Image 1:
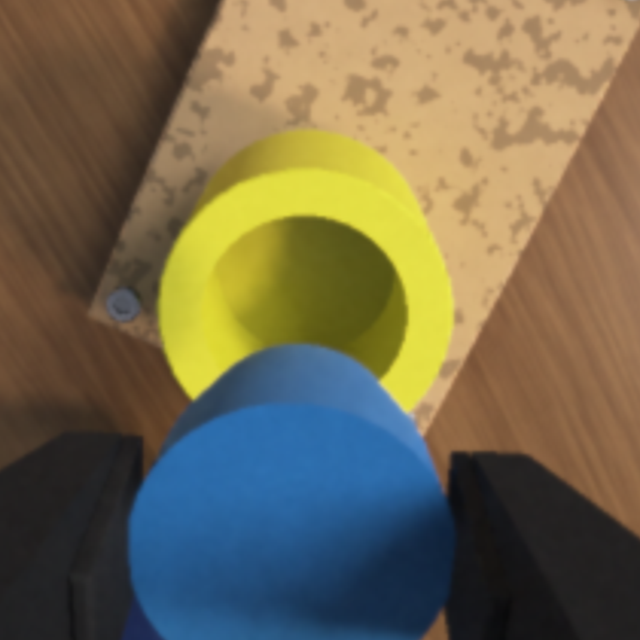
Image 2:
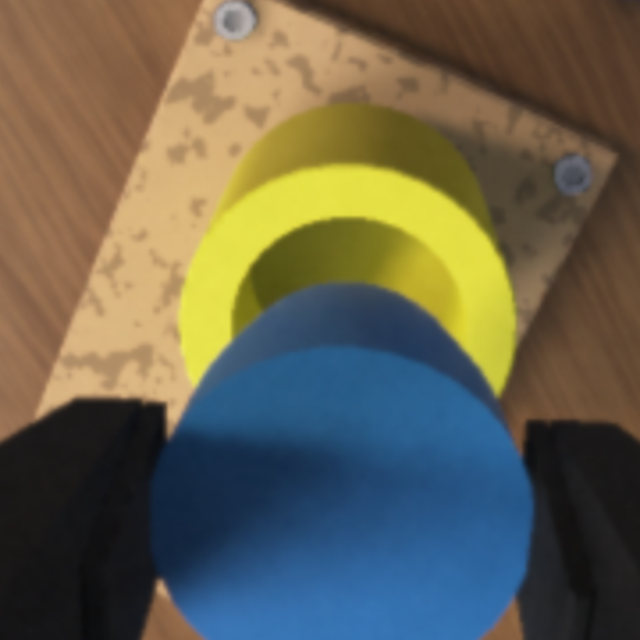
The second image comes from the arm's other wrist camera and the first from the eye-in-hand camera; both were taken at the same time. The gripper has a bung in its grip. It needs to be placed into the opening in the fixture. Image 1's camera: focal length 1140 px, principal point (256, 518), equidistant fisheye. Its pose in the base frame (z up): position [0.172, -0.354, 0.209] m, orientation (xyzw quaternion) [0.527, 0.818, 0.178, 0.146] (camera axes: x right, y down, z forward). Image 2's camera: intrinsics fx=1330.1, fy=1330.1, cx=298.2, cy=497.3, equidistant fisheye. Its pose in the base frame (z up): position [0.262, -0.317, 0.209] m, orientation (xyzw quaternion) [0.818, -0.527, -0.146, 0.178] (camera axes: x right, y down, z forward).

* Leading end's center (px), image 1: (297, 442)
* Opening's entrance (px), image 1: (304, 316)
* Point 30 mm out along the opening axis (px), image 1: (301, 389)
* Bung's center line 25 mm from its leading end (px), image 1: (291, 546)
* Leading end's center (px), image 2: (346, 397)
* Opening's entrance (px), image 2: (348, 331)
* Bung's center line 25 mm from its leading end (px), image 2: (340, 516)
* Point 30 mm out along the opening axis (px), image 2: (343, 429)
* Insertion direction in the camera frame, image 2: [0.05, -0.44, 0.89]
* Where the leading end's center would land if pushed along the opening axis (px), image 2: (352, 291)
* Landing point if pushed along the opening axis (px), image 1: (301, 350)

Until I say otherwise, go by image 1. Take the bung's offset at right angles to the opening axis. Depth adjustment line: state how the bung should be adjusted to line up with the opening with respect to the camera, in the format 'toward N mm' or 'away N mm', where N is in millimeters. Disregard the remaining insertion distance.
toward 5 mm

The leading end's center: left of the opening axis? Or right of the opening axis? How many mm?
0 mm
